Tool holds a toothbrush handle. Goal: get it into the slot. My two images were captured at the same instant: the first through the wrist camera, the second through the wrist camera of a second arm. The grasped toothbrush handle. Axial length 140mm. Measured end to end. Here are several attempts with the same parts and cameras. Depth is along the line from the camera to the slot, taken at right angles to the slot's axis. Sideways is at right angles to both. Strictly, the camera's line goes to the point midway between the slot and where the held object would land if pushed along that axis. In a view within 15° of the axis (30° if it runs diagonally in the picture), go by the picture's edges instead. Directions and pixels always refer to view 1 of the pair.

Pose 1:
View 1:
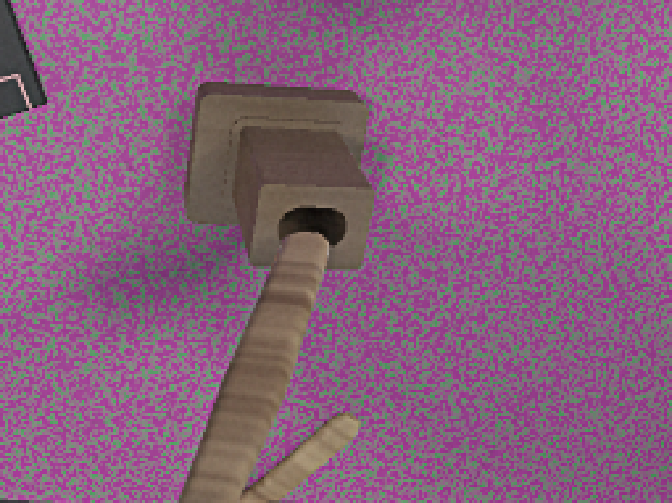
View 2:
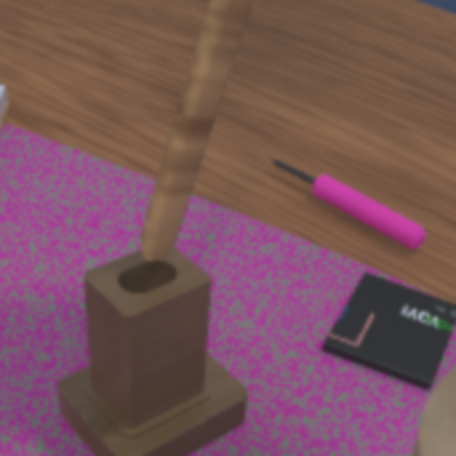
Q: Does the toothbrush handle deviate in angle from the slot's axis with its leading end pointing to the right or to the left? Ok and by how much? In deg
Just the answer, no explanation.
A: 15 degrees right

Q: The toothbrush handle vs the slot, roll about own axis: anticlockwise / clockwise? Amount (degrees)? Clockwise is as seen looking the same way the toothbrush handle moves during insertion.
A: 5 degrees anticlockwise

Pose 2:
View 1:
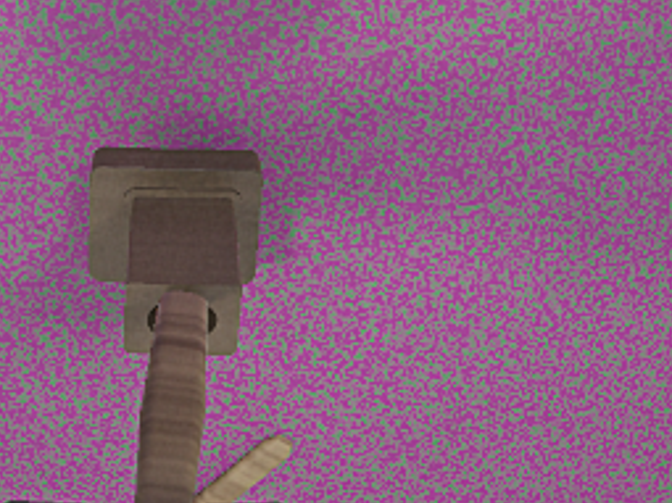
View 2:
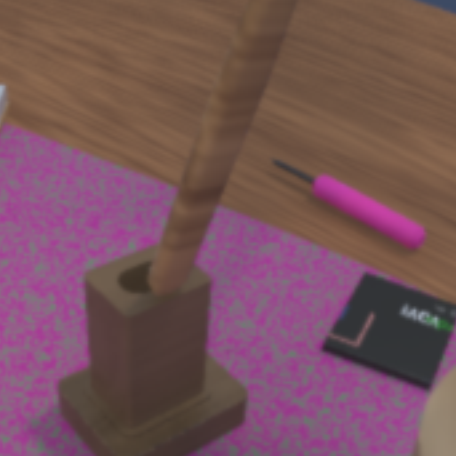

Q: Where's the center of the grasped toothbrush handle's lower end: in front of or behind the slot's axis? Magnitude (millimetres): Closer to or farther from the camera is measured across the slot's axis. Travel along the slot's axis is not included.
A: 6.4 mm in front

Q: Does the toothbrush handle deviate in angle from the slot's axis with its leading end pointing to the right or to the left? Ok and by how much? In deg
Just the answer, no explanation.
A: 2 degrees right

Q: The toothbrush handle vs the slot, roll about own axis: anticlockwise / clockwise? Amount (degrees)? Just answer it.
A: 6 degrees clockwise

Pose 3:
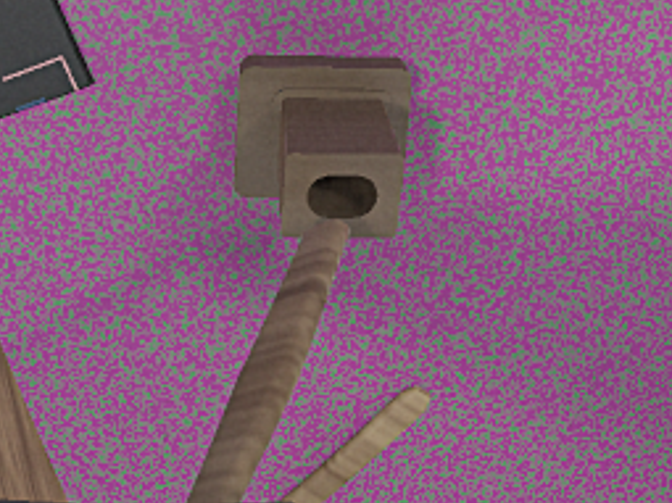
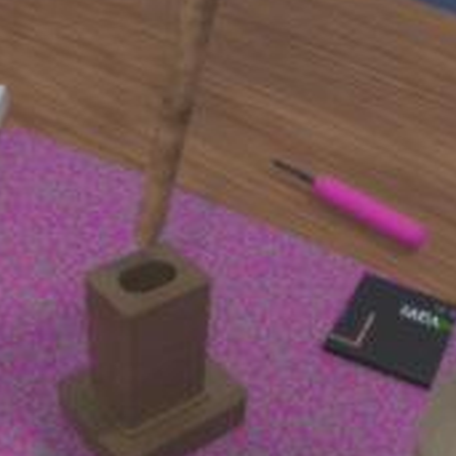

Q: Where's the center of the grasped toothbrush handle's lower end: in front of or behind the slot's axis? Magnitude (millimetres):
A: 3.7 mm behind

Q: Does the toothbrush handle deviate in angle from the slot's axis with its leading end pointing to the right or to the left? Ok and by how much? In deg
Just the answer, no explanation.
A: 12 degrees right

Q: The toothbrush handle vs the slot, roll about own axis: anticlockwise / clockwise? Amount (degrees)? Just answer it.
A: 29 degrees anticlockwise

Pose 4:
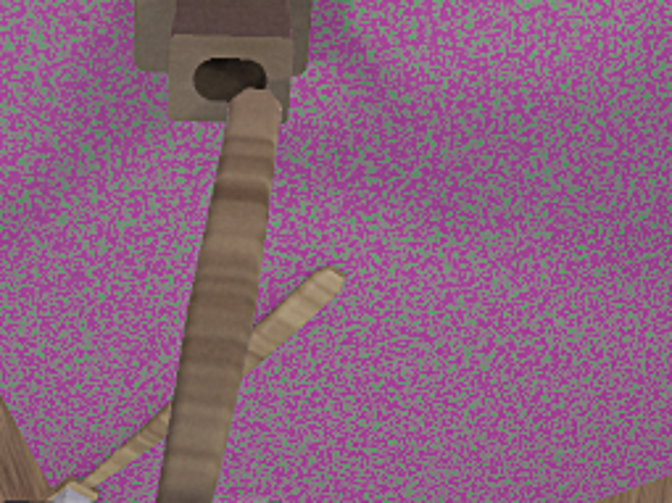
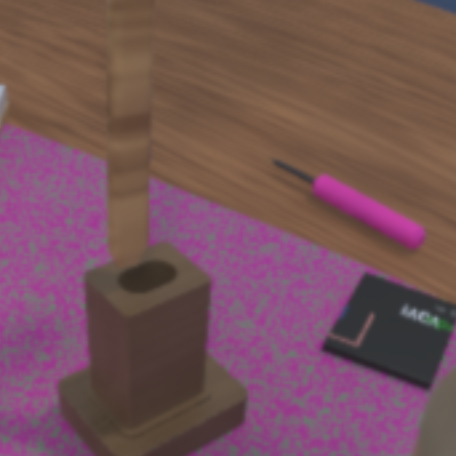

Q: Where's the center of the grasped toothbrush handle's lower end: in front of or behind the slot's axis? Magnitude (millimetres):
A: 0.4 mm behind

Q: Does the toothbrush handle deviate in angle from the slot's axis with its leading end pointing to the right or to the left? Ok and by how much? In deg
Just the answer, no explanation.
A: 6 degrees right

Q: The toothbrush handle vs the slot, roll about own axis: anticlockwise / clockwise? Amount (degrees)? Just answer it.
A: 0 degrees

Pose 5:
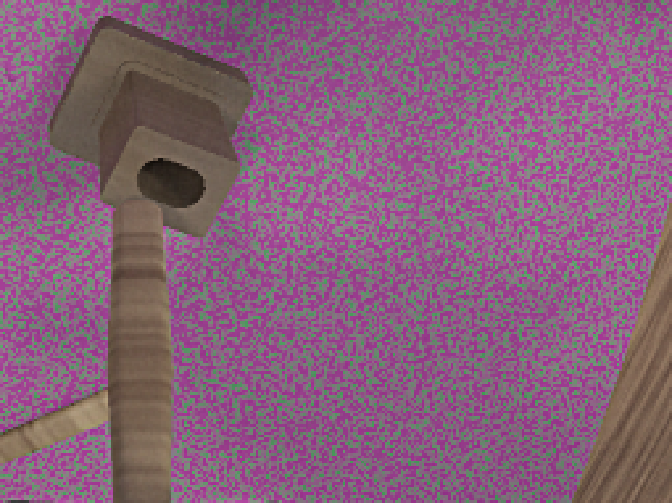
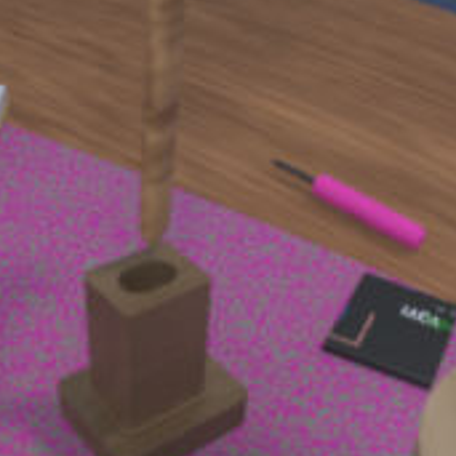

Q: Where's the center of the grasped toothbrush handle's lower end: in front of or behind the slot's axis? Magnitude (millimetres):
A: 1.4 mm behind

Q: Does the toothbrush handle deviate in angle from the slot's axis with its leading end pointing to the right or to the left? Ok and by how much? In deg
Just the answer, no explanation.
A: 2 degrees right

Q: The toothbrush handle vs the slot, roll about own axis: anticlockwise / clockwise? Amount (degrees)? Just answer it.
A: 25 degrees anticlockwise
